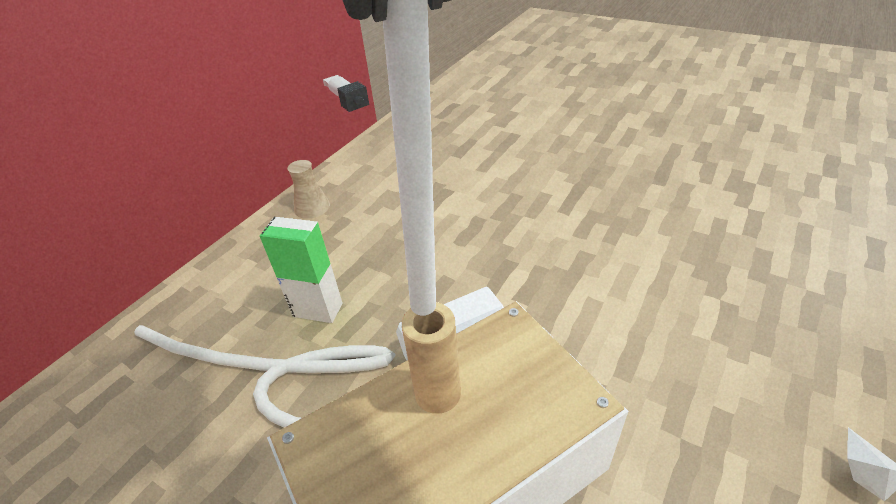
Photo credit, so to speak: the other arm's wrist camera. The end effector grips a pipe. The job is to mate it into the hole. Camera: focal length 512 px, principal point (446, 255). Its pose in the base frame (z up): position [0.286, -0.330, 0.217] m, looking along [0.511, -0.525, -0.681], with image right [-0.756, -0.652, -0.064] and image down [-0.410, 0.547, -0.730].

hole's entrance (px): (428, 321)
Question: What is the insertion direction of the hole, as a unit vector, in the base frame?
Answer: [0.00, 0.00, -1.00]
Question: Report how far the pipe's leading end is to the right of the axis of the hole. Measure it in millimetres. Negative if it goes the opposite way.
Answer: -0.8
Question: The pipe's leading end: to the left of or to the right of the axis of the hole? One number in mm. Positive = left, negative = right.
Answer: 0.8
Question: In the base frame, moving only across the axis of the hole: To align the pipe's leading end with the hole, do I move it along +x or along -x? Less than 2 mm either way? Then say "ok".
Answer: -x
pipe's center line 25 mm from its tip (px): (419, 253)
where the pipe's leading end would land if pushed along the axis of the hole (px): (424, 314)
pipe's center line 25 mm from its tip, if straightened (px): (414, 245)
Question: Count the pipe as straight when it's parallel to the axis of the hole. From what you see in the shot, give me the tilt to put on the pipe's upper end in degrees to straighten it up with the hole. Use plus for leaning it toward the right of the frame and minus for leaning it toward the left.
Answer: -3°
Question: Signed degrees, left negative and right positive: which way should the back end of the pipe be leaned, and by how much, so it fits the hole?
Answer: -3°
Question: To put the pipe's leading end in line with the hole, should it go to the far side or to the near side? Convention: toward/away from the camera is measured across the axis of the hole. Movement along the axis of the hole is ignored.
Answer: near side
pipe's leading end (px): (423, 304)
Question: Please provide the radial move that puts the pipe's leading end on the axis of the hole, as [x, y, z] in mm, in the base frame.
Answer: [-2.7, 1.3, 0.0]
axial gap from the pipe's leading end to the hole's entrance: 4.9 mm
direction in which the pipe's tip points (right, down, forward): [0.00, 0.64, 0.77]
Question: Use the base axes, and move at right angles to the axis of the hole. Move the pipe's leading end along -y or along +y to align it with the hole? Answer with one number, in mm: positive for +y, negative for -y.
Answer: 1.3
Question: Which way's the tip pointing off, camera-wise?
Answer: Away from the camera.
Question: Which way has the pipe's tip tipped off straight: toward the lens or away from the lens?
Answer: Away from the lens, by 7°.
